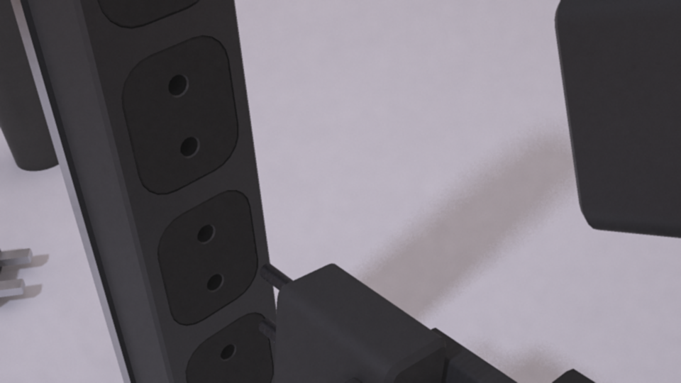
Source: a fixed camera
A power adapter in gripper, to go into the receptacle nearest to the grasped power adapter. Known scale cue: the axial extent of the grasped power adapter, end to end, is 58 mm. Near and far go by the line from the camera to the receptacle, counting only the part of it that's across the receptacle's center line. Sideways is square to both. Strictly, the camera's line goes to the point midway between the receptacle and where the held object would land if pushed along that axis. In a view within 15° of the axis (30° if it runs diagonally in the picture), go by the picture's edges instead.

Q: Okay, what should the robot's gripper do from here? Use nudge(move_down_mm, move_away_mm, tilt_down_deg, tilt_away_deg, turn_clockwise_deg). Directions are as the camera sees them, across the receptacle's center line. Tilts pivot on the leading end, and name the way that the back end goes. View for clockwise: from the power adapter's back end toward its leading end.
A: nudge(0.4, 0.1, -1, 1, -9)
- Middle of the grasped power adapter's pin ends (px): (264, 297)
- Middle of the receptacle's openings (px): (210, 259)
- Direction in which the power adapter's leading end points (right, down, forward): [-0.67, -0.40, 0.62]
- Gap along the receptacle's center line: 25 mm
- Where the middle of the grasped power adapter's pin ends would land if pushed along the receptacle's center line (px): (211, 257)
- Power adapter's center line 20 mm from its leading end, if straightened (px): (311, 332)
